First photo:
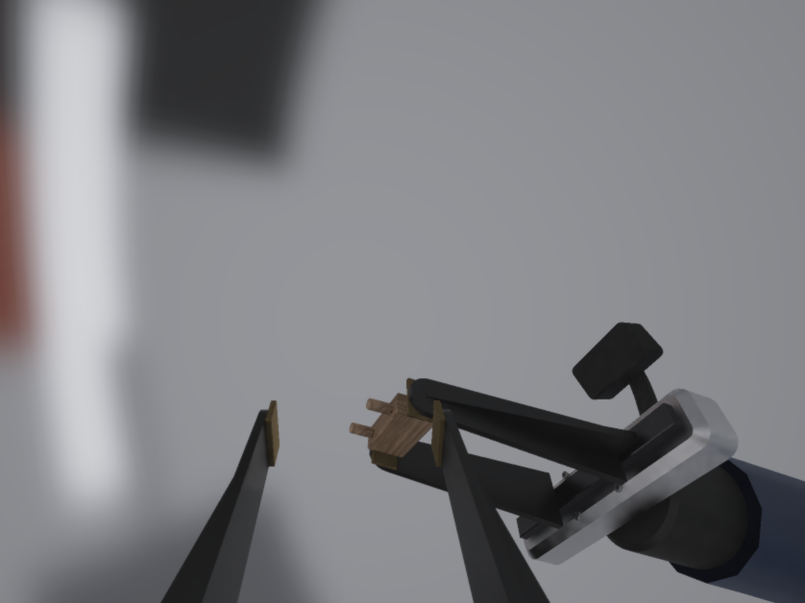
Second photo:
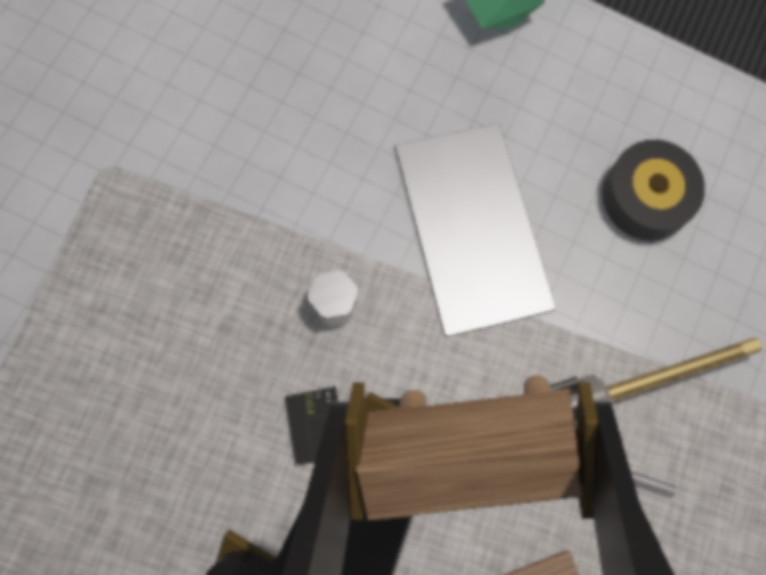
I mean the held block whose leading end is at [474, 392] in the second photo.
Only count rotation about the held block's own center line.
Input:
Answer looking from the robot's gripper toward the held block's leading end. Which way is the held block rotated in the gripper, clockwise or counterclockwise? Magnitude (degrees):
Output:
Counterclockwise, 9 degrees
